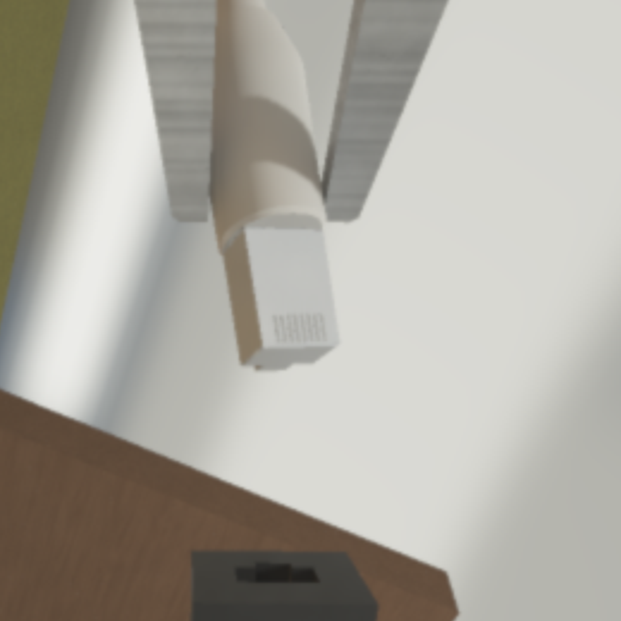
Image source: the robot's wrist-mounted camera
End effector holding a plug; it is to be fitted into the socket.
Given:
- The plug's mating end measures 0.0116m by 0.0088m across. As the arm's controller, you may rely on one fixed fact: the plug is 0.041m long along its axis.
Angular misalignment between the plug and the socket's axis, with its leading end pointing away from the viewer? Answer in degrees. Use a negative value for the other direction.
-21
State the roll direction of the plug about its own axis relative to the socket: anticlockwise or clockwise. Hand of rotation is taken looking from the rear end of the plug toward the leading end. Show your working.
Across its leading end, its midline runs from (251, 357) to (327, 354)
Matched to the socket, that would run from (247, 364) to (333, 347)
So it's rolled about 24° anticlockwise
So: anticlockwise
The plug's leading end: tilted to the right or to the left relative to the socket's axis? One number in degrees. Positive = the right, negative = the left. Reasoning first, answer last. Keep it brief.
Leading end at (290, 356)
30 mm back along its center line: (253, 122)
If it were straight, that would be at (308, 74)
The difference has a component of 54.9 px to the left
At about 8.17 px/mm, that's 54.9 / 8.17 = 6.7 mm
Its rear end leans asin(6.7 / 30) = 13° that way, so its leading end points to the right
So: 13
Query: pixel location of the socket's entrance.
(276, 574)
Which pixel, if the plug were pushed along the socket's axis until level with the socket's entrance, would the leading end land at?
(275, 575)
